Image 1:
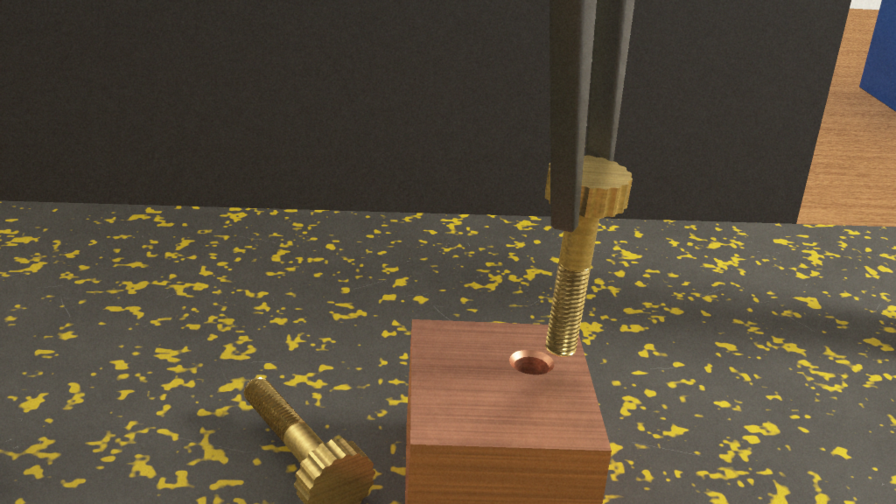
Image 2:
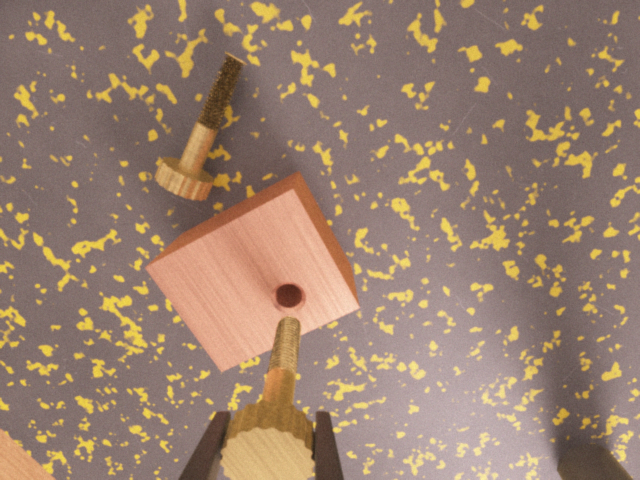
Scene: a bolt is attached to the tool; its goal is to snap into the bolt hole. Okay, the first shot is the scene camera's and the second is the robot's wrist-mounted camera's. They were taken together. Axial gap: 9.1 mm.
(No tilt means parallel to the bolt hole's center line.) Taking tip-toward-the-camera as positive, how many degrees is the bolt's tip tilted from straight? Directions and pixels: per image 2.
2 degrees

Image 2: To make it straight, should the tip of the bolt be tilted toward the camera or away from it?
The tip should be tilted 2° away from the camera.

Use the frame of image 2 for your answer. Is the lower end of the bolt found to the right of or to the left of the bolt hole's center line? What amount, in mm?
right, 2.6 mm

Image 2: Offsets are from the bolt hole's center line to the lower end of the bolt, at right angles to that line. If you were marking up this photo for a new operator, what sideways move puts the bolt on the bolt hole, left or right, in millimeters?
Left, 2.6 mm

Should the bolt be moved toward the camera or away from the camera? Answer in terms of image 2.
toward the camera

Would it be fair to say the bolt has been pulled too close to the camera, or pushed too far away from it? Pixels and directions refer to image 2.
pushed

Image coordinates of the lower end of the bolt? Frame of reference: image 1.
(560, 348)

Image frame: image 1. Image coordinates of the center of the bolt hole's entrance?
(531, 362)

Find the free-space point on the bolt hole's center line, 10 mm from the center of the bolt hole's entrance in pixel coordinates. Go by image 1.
(534, 340)

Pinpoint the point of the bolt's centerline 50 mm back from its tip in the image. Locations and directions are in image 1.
(580, 231)

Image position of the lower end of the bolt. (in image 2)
(289, 325)

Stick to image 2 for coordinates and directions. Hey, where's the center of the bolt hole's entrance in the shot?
(288, 297)

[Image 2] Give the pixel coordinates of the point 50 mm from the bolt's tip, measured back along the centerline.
(276, 404)

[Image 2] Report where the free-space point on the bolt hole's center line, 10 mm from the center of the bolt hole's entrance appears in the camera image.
(286, 307)

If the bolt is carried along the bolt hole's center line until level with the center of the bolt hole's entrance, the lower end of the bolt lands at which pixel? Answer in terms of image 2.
(290, 316)

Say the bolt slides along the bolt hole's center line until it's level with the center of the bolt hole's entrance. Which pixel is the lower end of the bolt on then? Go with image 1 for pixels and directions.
(557, 368)

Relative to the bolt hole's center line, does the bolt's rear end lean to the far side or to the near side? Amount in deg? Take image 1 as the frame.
near side, 2 degrees

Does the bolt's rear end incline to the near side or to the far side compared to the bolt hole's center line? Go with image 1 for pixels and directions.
near side
